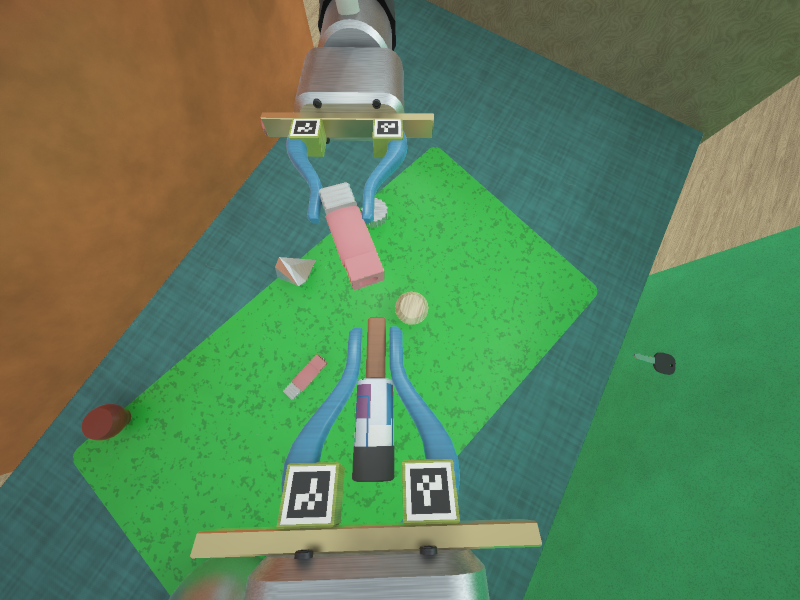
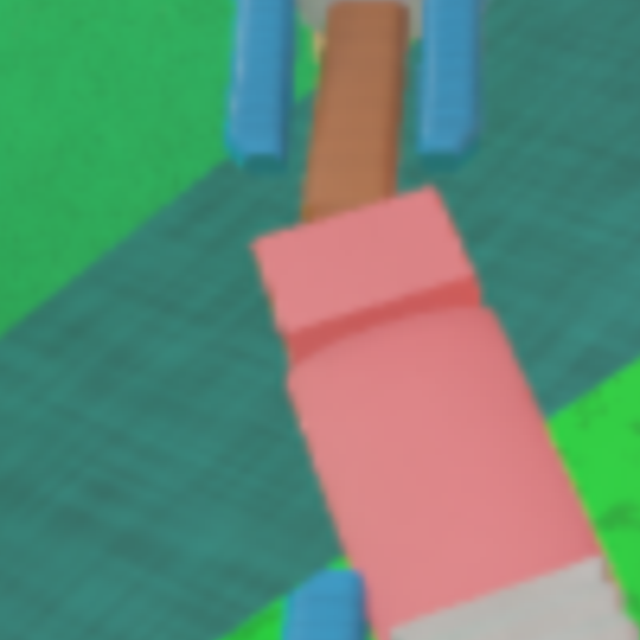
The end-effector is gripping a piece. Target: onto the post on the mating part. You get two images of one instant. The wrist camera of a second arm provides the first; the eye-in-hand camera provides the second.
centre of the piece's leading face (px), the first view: [368, 281]
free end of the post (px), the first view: [376, 317]
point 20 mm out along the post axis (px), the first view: [377, 280]
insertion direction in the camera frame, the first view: [0.01, 0.90, -0.43]
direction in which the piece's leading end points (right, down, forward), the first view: [0.36, 0.88, -0.31]
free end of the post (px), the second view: [346, 224]
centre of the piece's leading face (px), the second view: [354, 257]
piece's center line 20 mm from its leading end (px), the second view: [423, 427]
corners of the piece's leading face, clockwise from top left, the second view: [251, 238], [434, 184], [451, 275], [277, 328]
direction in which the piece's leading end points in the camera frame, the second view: [-0.36, -0.70, 0.62]
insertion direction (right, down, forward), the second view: [-0.01, -0.81, 0.58]
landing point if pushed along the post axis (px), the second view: [366, 139]
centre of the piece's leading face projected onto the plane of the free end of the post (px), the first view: [367, 308]

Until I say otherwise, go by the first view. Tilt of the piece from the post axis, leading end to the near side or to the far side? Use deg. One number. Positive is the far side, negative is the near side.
4

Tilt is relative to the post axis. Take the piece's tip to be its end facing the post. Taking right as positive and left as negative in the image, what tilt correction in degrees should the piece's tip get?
-21°

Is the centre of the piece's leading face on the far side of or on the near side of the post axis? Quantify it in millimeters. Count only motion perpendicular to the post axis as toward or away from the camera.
11 mm to the near side

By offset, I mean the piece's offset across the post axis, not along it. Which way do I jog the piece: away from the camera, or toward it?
away

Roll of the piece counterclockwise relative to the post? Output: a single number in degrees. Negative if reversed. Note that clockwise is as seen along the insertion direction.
2

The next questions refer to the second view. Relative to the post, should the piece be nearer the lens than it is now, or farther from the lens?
Farther

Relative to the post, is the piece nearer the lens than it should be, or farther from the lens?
Nearer
